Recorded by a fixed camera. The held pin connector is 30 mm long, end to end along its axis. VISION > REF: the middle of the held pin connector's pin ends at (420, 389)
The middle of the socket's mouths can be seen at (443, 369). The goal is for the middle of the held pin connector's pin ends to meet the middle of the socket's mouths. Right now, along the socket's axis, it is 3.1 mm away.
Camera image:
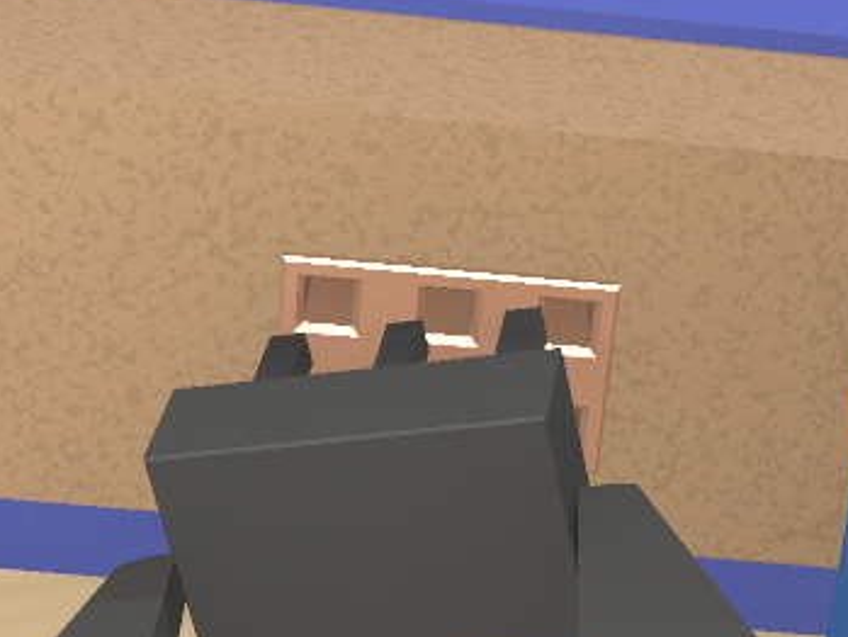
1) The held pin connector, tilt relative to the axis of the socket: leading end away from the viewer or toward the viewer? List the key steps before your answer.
If it were straight, the held pin connector would be seen about 28° from end-on
It's seen about 32° from end-on
Its back end leans 32 - 28 = 4° away from the viewer, so its leading end points toward the viewer
Answer: Toward
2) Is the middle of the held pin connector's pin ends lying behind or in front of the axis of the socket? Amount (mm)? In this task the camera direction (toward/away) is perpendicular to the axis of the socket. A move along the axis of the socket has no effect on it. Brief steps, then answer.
Leading end at (420, 389), socket at (443, 369)
Gap along the axis ≈ 3.1 mm
Pushed straight in, it lands at (421, 374)
Its miss has a component of 7.5 px away from the viewer
Scale that way ≈ 8.74 px/mm
Offset = 7.5 / 8.74 = 0.9 mm
Answer: 0.9 mm behind
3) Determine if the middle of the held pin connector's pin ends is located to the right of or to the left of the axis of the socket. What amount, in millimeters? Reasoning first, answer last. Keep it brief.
Leading end at (420, 389), socket at (443, 369)
Gap along the axis ≈ 3.1 mm
Pushed straight in, it lands at (421, 374)
Its miss has a component of 20.9 px to the left
Scale that way ≈ 9.89 px/mm
Offset = 20.9 / 9.89 = 2.1 mm
Answer: 2.1 mm left
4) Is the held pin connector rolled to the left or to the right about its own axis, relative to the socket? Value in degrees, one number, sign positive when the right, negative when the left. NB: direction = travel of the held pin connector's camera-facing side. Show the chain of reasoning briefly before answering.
Across its leading end, its midline runs from (288, 403) to (555, 374)
Matched to the socket, that would run from (284, 370) to (556, 407)
So it's rolled about 16° to the left
Answer: -16
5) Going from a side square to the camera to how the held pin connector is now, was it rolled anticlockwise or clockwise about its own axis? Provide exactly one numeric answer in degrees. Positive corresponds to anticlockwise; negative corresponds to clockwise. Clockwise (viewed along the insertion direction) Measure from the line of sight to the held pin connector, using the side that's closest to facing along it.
26
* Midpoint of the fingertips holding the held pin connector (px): (381, 535)
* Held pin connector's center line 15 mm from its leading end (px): (397, 468)
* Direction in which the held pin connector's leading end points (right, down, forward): [0.08, -0.49, 0.87]
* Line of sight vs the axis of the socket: 28°
